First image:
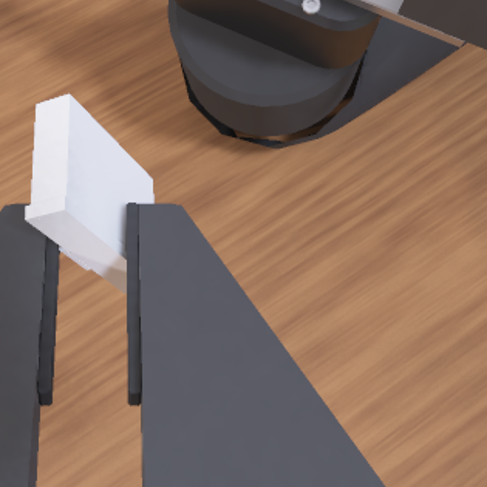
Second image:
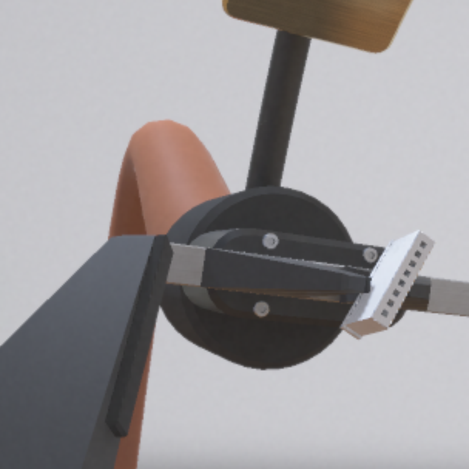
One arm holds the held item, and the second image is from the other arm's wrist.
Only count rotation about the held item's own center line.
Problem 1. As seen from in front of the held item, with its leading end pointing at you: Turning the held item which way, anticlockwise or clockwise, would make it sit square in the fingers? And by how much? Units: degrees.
anticlockwise, 28 degrees
